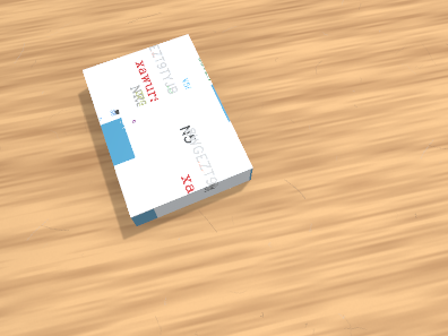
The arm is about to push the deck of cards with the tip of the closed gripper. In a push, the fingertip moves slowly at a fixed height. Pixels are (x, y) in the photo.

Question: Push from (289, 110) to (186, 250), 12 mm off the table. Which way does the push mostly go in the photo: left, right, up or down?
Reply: down

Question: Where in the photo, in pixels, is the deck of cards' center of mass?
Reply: (164, 123)

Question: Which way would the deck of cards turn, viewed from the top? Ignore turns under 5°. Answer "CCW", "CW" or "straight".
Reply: CW
